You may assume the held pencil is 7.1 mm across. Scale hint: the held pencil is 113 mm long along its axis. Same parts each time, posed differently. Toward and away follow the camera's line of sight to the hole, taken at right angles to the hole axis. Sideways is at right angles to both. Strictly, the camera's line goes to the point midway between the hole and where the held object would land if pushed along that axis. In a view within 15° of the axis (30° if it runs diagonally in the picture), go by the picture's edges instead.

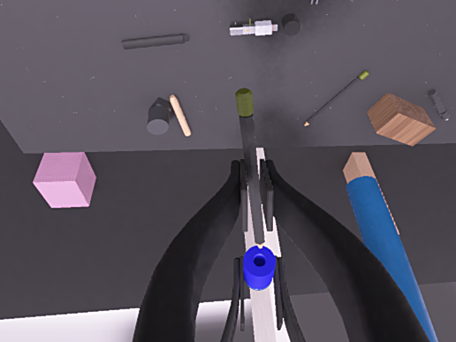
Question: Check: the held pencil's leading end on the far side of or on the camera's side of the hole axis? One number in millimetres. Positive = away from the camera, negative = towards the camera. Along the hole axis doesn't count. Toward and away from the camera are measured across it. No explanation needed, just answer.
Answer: 0
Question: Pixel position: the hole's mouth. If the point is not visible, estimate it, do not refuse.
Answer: (259, 260)
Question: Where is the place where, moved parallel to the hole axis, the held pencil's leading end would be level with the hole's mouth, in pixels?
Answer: (259, 260)
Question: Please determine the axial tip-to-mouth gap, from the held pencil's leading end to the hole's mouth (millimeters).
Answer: 16

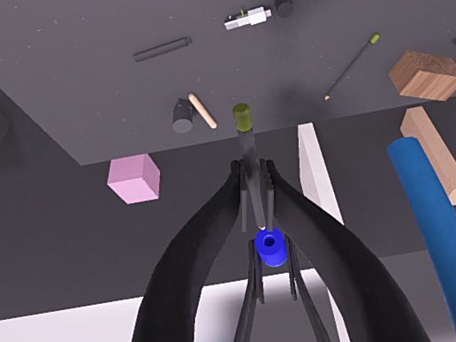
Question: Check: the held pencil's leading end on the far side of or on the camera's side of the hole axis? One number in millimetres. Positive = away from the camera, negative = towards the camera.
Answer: -3
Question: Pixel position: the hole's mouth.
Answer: (269, 240)
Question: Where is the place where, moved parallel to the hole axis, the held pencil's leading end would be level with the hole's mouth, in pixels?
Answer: (269, 244)
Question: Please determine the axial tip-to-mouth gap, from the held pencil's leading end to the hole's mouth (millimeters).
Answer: 27

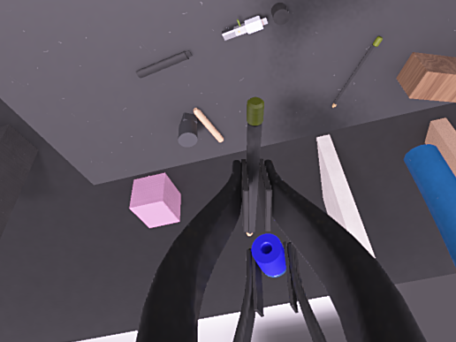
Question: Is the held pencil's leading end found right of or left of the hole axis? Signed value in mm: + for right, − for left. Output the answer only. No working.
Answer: -6
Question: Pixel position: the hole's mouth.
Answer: (266, 248)
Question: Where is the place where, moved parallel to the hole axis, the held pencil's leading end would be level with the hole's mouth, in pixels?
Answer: (257, 249)
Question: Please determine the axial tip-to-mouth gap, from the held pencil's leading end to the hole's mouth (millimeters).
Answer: 20

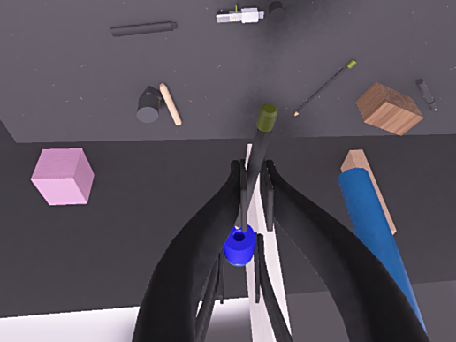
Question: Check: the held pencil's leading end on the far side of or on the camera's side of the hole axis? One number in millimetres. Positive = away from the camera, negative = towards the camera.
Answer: 0
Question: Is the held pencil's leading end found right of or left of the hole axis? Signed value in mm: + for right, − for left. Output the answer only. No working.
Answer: -1
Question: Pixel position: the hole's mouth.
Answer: (239, 235)
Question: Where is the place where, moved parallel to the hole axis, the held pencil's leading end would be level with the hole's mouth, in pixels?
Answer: (237, 235)
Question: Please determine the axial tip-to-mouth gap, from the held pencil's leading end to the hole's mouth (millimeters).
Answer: 9

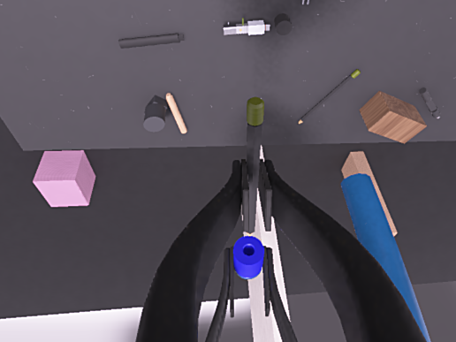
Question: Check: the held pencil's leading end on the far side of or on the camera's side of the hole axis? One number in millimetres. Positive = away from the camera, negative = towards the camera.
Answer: 0
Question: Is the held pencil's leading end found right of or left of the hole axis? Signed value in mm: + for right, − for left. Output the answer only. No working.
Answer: 0
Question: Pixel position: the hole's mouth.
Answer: (248, 249)
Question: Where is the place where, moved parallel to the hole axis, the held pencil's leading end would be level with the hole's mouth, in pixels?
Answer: (248, 249)
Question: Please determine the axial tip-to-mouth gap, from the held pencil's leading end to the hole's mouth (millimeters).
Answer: 20

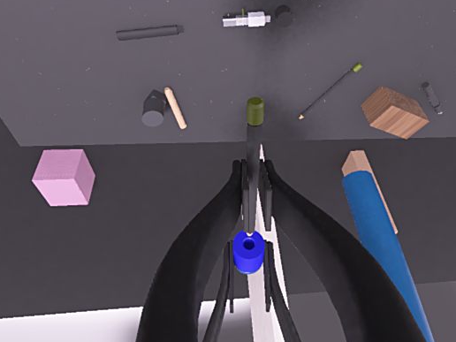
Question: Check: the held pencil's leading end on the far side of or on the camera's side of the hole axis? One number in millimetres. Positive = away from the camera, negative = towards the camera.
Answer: 0
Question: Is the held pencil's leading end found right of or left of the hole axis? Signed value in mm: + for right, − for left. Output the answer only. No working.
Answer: 0
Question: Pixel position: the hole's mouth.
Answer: (248, 243)
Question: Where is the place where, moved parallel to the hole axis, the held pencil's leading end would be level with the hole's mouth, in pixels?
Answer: (249, 243)
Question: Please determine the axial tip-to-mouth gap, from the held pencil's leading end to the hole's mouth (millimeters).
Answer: 10

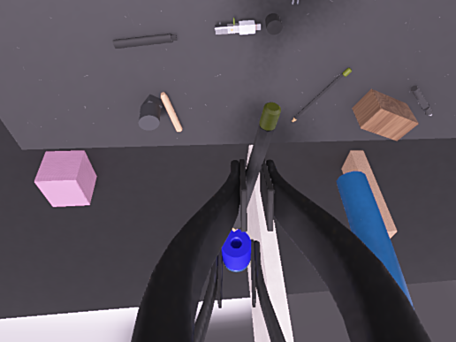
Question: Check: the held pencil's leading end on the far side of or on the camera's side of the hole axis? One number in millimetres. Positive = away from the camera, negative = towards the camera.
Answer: -3
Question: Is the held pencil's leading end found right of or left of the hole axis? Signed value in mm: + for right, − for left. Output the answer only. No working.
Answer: -2
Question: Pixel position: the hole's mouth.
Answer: (236, 243)
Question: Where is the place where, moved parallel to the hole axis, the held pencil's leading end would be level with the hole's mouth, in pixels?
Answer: (234, 247)
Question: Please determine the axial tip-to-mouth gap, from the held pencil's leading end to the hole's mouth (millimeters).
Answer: 24
